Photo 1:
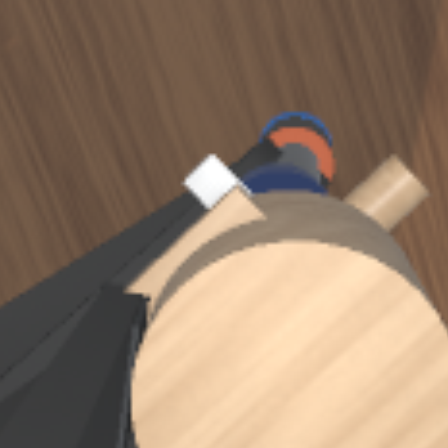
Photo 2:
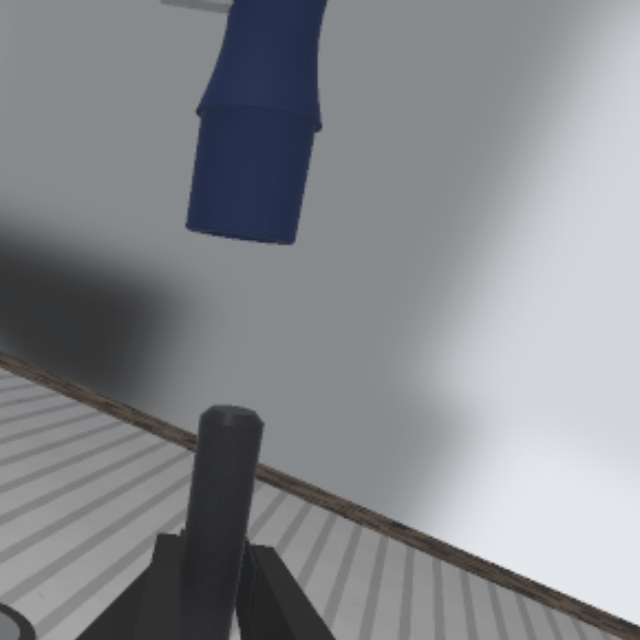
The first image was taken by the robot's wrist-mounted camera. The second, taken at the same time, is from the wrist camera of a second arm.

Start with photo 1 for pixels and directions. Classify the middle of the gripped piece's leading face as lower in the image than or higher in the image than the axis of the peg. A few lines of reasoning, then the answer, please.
Leading end at [277, 215], peg at [291, 203]
Gap along the axis ≈ 25.4 mm
Pushed straight on, it lands at [280, 190]
Its miss has a component of 12.4 px up in the image
Scale that way ≈ 5.79 px/mm
Offset = 12.4 / 5.79 = 2.1 mm
=> Higher
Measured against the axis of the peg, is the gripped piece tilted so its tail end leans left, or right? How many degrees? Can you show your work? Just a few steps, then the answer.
Leading end at [277, 215]
50 mm back along its center line: [285, 288]
If it were straight, that would be at [269, 288]
The difference has a component of 15.8 px right
At about 8.64 px/mm, that's 15.8 / 8.64 = 1.8 mm
Its tail end leans asin(1.8 / 50) = 2° that way, so its leading end points left
=> 2 degrees right
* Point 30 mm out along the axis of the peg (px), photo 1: [289, 235]
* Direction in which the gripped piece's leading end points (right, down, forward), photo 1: [0.04, -0.23, 0.97]
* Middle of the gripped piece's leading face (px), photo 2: [239, 236]
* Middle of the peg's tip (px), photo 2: [233, 409]
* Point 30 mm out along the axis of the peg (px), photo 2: [263, 205]
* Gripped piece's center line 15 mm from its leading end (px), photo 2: [257, 124]
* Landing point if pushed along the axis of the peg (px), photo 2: [215, 407]
